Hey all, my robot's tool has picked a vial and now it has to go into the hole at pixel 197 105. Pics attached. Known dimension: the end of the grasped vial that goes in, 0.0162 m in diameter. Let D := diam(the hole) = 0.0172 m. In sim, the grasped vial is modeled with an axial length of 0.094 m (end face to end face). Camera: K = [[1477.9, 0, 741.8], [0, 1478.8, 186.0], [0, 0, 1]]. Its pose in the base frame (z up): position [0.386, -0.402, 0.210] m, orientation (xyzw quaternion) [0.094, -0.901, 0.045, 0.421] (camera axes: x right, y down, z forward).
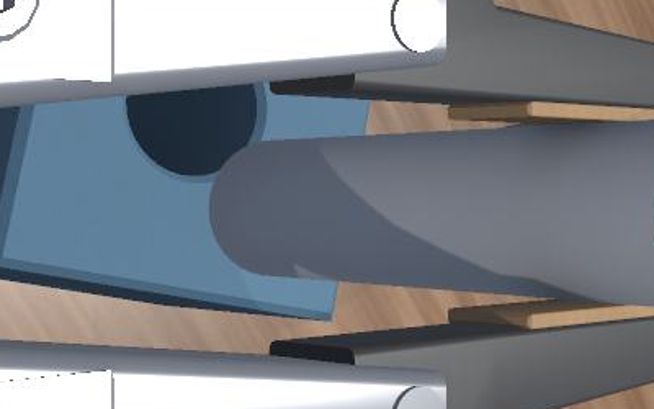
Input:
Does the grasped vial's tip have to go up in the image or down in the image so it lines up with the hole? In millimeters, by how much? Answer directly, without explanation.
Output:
up, 12.6 mm
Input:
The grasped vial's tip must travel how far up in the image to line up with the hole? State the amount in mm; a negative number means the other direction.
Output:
12.6
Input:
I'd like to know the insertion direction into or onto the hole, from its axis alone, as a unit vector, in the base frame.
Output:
[0.00, 0.00, -1.00]
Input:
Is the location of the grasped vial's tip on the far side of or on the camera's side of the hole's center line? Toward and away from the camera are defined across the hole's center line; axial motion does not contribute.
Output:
far side
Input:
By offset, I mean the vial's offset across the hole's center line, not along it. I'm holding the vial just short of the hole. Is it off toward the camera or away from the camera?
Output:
It's off away from the camera.
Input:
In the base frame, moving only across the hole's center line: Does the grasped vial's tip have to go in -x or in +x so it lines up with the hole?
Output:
+x
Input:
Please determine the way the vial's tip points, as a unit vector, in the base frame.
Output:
[-0.09, -0.02, -1.00]
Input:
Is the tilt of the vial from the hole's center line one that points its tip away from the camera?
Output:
yes
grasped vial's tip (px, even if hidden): (269, 208)
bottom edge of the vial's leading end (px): (272, 268)
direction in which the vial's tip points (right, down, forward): [-0.71, 0.00, 0.71]
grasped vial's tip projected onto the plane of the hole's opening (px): (228, 207)
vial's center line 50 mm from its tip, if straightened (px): (556, 212)
